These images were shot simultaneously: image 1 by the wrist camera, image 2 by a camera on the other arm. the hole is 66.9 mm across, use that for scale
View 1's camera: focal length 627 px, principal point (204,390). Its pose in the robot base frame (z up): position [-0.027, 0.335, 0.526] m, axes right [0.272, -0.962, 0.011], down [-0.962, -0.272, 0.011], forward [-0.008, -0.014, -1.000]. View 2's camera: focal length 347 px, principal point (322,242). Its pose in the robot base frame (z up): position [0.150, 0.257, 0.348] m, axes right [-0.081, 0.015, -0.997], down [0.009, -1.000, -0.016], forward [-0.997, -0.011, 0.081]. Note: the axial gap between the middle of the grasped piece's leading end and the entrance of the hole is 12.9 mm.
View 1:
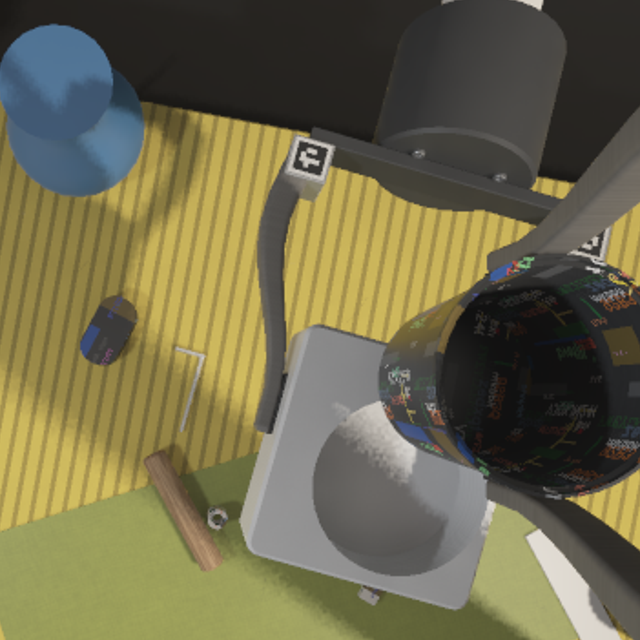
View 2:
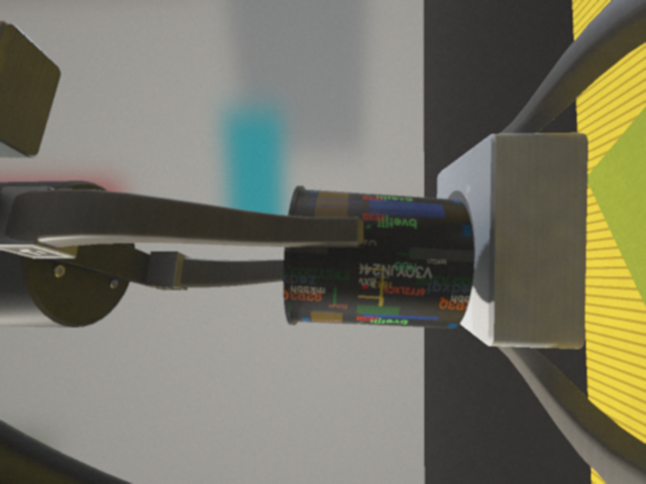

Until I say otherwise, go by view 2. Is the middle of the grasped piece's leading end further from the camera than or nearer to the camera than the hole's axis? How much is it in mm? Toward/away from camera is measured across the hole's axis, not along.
Nearer, 42 mm
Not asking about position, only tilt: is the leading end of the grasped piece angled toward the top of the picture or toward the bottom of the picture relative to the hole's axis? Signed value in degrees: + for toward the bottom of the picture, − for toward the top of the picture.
2
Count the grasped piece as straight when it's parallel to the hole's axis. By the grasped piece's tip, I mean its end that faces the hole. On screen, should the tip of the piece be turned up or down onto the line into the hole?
up
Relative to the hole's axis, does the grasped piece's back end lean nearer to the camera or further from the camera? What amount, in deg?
Nearer, 1°
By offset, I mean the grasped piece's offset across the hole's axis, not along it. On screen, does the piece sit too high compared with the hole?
No
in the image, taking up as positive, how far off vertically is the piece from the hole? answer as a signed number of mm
-5 mm
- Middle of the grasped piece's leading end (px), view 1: (455,381)
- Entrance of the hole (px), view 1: (401,487)
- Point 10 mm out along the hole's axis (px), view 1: (410,492)
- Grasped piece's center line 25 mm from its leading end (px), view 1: (485,379)
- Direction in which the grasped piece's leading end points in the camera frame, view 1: [0.02, 0.01, 1.00]
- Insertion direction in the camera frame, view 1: [-0.02, -0.01, 1.00]
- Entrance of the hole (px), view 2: (453,251)
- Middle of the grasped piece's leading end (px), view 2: (451,263)
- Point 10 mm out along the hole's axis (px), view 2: (434,251)
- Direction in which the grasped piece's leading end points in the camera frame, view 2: [1.00, 0.05, -0.07]
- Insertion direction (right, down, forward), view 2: [1.00, 0.01, -0.08]
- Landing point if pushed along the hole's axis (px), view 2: (482,263)
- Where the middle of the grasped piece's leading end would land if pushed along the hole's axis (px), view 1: (440,381)
